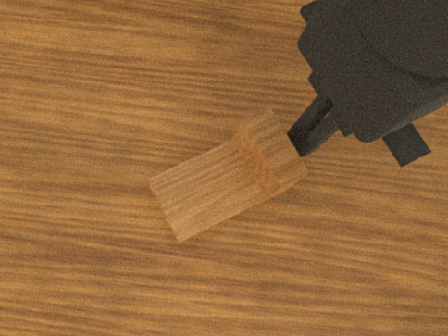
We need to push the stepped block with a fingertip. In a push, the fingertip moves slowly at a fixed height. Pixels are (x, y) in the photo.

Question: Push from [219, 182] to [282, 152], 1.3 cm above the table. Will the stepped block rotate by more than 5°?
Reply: No
